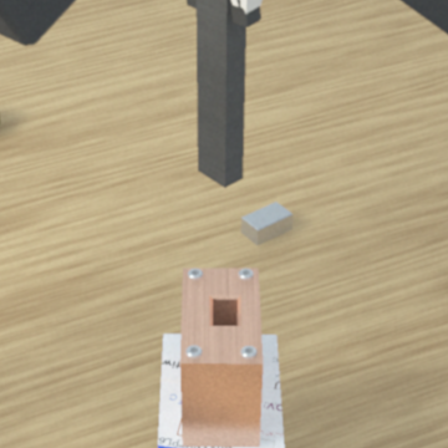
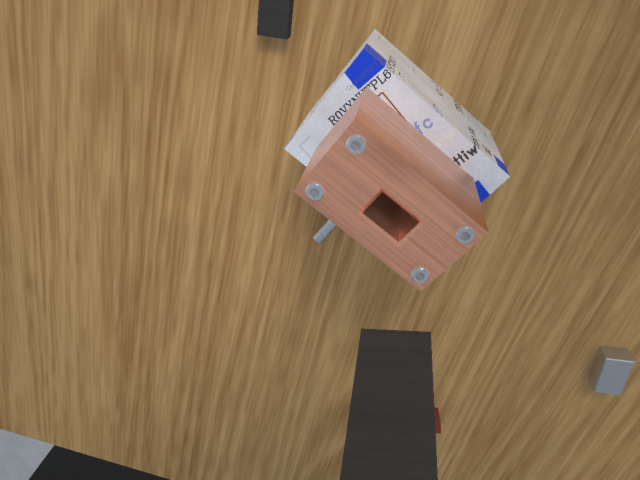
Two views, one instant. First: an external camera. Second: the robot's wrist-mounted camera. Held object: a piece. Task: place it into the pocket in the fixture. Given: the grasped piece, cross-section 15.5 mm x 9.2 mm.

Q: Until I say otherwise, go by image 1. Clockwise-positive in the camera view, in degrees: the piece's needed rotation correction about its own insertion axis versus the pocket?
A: 41.7°
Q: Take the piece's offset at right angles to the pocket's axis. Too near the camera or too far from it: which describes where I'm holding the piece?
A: Too far from it.
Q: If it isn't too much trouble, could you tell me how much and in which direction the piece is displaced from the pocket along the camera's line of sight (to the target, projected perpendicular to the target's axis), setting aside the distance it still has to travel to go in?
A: 2.7 mm away from the camera
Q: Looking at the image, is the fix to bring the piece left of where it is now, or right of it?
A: The fix is to bring it right.
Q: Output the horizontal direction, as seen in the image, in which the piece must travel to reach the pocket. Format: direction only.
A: right
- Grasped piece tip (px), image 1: (220, 175)
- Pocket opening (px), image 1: (225, 310)
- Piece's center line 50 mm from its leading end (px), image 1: (221, 58)
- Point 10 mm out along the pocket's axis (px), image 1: (225, 292)
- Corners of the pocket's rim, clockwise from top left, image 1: (212, 296), (237, 296), (238, 324), (212, 323)
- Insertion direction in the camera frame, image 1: [0.07, 0.77, 0.64]
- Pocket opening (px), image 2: (390, 219)
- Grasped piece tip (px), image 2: (395, 345)
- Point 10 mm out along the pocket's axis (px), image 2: (389, 232)
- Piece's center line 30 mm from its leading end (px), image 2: (390, 454)
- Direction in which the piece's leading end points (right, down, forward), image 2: [0.16, -0.47, 0.87]
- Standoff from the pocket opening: 67.2 mm
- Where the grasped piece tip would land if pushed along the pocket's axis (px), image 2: (401, 218)
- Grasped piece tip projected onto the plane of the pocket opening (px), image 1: (219, 305)
